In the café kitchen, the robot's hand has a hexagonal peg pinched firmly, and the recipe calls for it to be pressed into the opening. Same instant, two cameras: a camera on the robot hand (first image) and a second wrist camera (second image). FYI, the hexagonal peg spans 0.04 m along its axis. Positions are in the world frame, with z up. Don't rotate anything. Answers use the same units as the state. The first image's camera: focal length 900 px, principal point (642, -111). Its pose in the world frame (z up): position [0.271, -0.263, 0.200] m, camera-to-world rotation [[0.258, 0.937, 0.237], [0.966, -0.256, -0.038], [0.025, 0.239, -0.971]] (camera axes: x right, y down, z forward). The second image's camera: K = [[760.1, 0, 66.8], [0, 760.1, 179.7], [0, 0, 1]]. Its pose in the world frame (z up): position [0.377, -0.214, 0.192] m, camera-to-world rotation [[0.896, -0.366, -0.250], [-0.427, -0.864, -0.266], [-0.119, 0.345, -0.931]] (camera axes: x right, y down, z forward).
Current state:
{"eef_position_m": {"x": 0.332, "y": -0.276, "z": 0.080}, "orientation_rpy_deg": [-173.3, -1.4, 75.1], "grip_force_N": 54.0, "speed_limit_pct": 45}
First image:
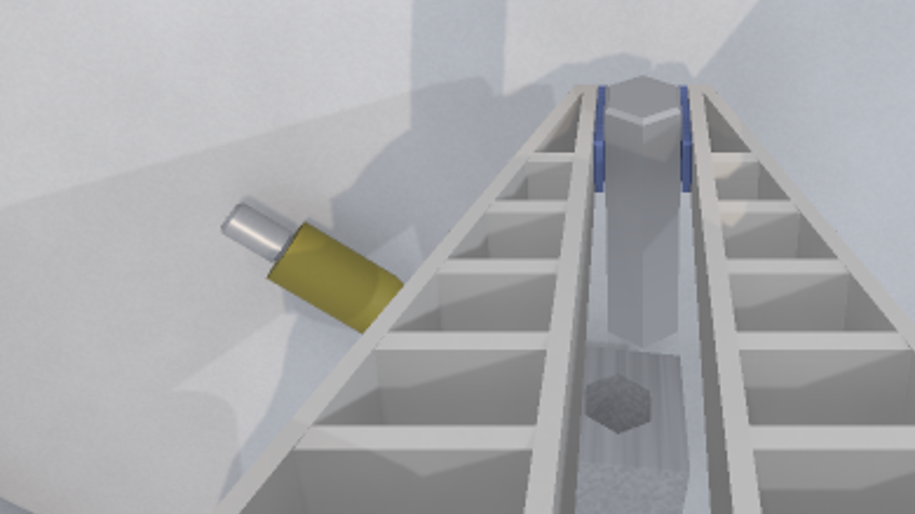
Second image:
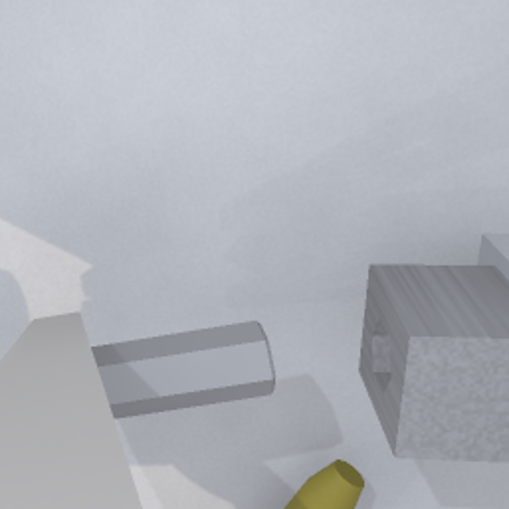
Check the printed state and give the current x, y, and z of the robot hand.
{"x": 0.332, "y": -0.276, "z": 0.080}

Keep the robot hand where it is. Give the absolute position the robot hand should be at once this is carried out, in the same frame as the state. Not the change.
{"x": 0.332, "y": -0.276, "z": 0.080}

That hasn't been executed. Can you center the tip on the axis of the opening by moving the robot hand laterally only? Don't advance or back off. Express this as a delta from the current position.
{"x": -0.001, "y": -0.001, "z": -0.003}
